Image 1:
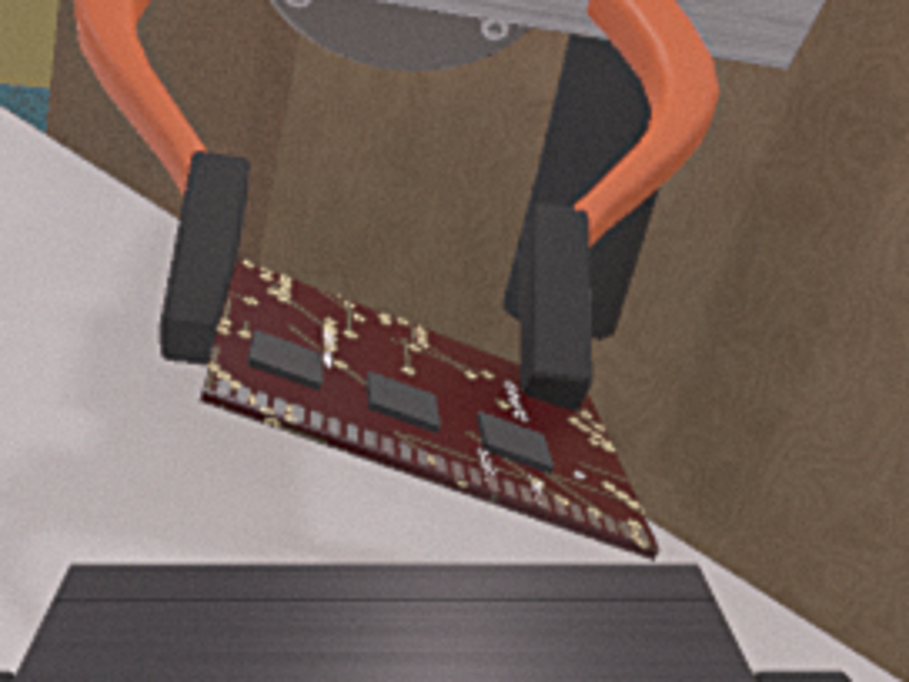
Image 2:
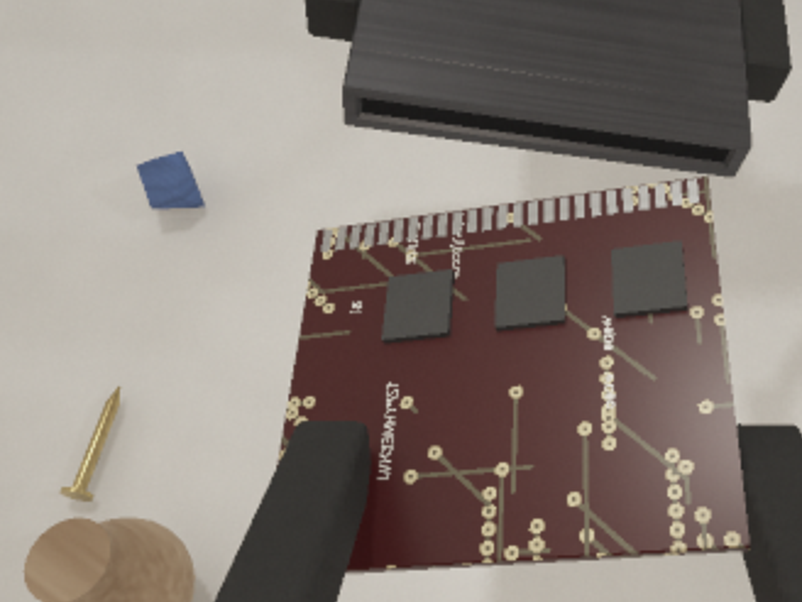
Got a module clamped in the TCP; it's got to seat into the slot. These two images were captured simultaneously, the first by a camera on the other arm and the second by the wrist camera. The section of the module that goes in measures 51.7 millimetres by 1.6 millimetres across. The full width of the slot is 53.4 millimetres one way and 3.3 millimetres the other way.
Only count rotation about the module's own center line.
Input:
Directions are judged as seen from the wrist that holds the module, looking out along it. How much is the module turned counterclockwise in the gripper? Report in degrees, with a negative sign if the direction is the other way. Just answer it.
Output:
12.8

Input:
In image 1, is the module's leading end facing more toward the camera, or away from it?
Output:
Toward

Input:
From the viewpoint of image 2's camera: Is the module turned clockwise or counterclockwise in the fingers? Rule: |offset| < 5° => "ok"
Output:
Counterclockwise
